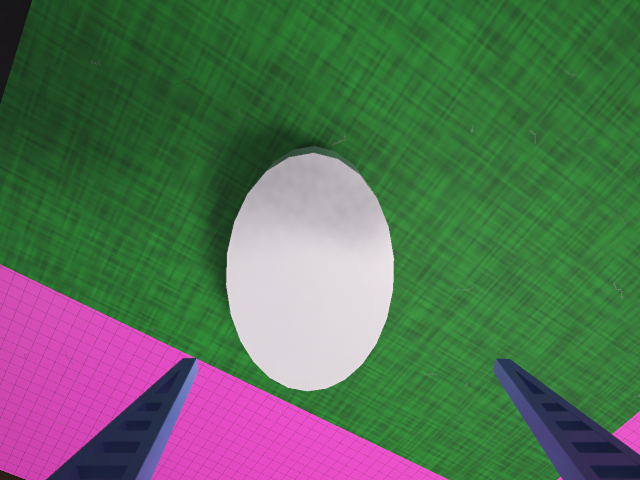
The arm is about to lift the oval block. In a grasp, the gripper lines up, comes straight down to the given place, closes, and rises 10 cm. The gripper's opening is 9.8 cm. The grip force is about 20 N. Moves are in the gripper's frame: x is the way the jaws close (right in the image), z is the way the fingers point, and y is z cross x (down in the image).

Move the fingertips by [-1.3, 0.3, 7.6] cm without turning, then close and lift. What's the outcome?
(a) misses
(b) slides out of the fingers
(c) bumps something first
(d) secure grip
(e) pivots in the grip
d

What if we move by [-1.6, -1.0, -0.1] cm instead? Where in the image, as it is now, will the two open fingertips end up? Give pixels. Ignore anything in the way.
[142, 339] and [450, 340]

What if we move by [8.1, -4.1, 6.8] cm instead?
[407, 196] and [614, 197]

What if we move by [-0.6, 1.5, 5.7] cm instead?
[226, 310] and [424, 311]

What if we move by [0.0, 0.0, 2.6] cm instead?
[218, 319] and [463, 320]
